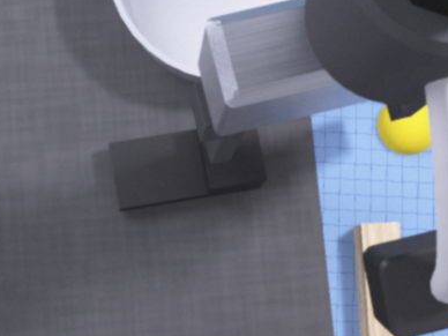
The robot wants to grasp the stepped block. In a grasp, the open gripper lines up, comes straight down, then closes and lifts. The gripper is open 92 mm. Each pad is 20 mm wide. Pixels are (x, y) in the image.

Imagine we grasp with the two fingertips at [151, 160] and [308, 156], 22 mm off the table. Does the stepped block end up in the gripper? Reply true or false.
true
